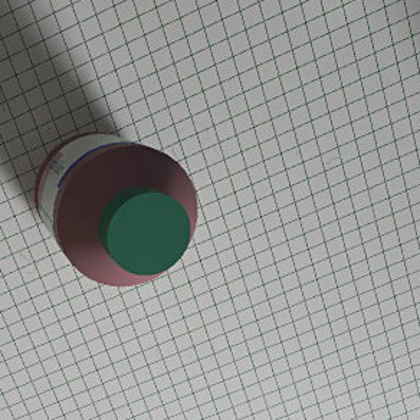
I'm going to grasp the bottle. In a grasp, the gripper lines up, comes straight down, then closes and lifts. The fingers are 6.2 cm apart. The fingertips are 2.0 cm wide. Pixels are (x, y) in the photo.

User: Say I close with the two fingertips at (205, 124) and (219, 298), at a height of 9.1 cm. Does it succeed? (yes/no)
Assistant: no
